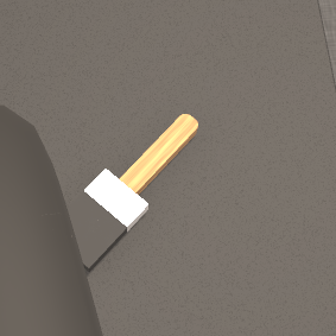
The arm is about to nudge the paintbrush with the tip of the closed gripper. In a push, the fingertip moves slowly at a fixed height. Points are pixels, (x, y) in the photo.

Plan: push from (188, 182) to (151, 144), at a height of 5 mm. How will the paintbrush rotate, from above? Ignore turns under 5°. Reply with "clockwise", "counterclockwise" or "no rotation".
counterclockwise
